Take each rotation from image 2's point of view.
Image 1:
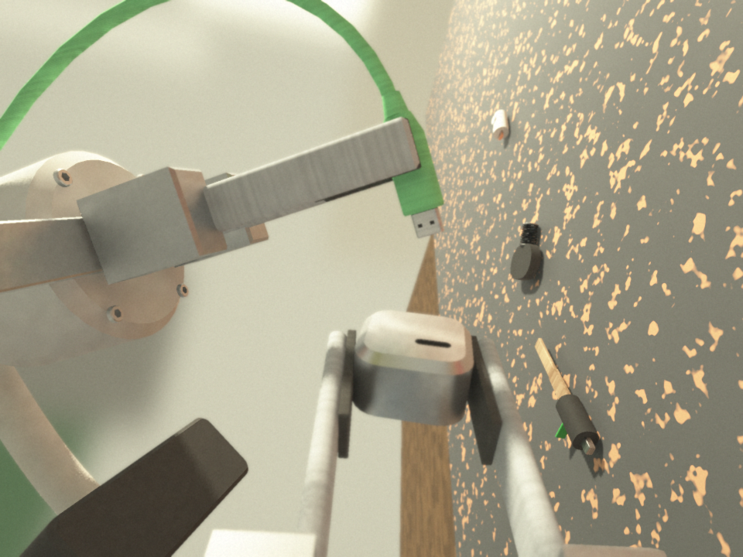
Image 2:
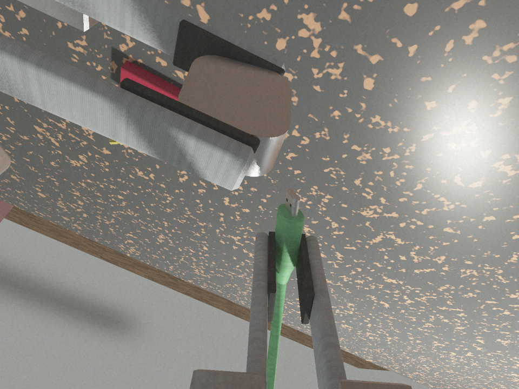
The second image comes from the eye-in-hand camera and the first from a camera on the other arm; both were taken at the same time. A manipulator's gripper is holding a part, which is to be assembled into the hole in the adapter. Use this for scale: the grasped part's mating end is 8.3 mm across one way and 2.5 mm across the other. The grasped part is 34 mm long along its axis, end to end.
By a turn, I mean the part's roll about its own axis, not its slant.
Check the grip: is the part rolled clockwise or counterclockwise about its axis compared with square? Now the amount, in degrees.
18° counterclockwise
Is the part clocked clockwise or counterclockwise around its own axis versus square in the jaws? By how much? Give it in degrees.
18° counterclockwise
